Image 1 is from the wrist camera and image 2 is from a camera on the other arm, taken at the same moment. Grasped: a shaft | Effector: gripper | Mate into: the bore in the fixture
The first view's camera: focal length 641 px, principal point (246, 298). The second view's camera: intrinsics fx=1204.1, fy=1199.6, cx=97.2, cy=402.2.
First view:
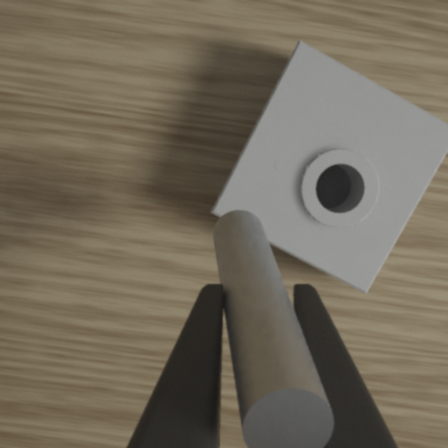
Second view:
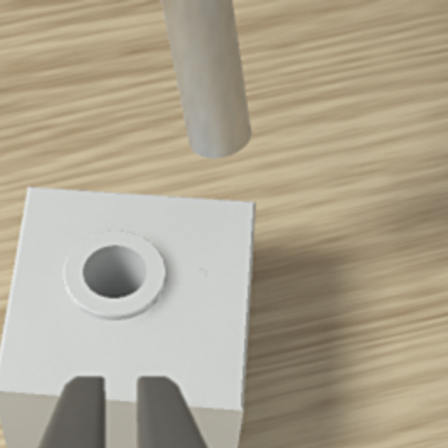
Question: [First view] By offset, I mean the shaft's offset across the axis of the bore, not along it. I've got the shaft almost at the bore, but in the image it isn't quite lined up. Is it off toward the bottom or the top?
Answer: bottom
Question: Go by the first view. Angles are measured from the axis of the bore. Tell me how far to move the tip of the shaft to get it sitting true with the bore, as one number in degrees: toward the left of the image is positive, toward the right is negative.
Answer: -5°
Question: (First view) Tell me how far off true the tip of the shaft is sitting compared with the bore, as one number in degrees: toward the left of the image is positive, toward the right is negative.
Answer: 5°
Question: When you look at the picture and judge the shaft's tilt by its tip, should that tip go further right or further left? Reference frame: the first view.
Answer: The tip should go further right.
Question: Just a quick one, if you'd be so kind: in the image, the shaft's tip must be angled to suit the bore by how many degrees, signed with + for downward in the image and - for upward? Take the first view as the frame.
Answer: +14°
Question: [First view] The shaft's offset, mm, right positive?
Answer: -31.2 mm
